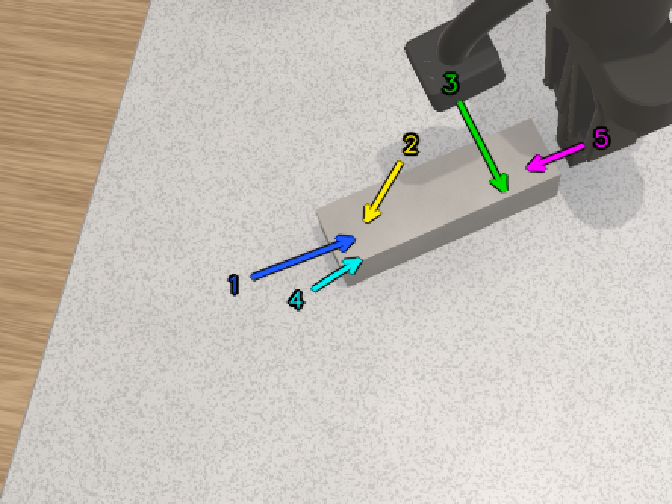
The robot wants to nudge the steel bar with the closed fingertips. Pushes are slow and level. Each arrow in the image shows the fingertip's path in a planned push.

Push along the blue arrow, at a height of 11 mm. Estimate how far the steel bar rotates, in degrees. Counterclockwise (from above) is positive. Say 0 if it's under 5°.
0
